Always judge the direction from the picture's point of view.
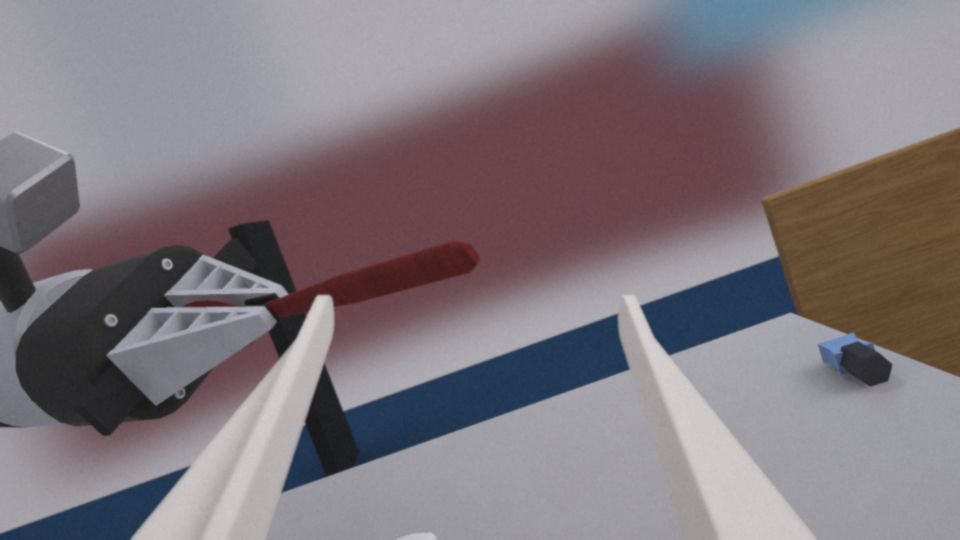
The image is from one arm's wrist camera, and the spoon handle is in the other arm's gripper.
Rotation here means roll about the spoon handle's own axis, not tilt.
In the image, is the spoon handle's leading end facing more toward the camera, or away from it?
Toward
